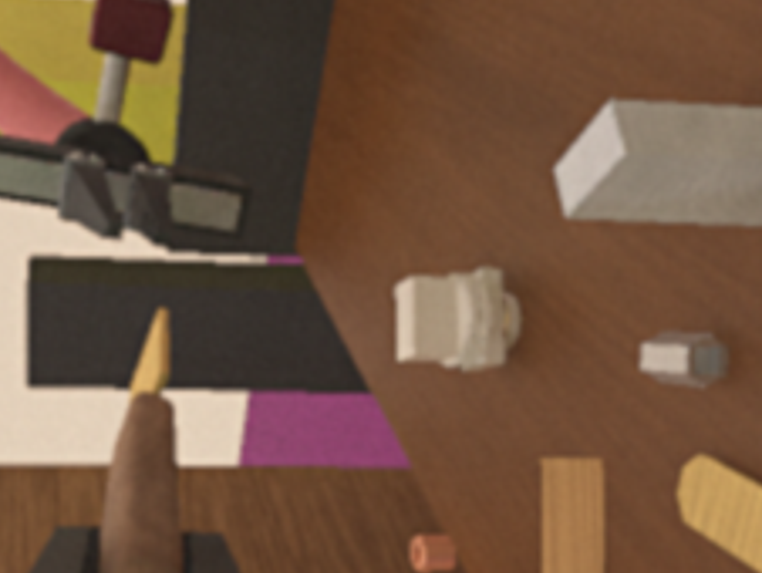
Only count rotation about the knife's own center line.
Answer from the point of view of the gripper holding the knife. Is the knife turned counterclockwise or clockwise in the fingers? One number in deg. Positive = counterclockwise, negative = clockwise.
-16.3
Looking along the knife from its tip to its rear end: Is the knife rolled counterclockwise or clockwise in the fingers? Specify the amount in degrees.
Counterclockwise, 16.3°
